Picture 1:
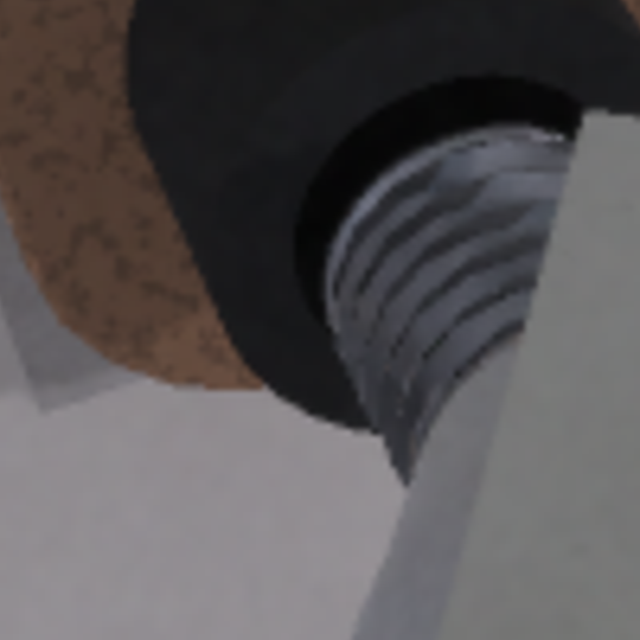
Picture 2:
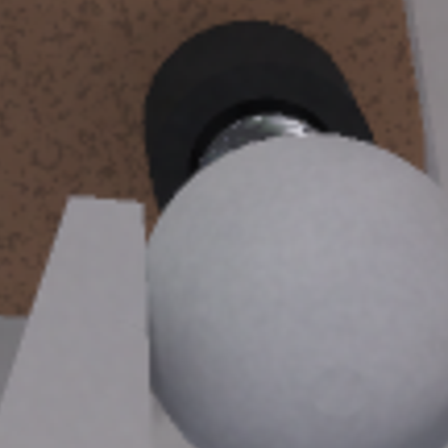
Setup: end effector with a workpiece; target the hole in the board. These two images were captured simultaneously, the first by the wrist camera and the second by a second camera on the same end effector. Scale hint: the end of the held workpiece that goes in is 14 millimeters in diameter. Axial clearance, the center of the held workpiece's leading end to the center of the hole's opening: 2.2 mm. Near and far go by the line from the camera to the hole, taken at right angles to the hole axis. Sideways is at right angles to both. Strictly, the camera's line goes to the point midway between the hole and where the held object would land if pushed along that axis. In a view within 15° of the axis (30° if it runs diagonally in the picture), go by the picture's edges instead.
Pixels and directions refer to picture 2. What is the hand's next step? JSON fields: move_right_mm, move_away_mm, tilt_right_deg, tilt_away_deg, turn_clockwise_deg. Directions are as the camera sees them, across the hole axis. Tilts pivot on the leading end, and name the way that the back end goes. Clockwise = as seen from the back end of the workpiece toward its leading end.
{"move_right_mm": 0.0, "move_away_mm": -0.1, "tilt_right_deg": 0, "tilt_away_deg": 0, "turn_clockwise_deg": 0}
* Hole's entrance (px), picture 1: [462, 227]
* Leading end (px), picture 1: [476, 259]
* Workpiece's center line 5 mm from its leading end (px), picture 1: [514, 327]
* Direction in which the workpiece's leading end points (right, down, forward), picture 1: [-0.36, -0.65, 0.67]
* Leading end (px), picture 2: [267, 179]
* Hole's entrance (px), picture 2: [264, 170]
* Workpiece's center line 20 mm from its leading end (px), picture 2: [295, 259]
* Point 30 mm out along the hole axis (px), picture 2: [306, 294]
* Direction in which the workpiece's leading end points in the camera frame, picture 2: [0.03, -0.22, 0.98]
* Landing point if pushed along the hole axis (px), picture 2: [265, 171]
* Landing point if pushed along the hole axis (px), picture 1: [460, 229]
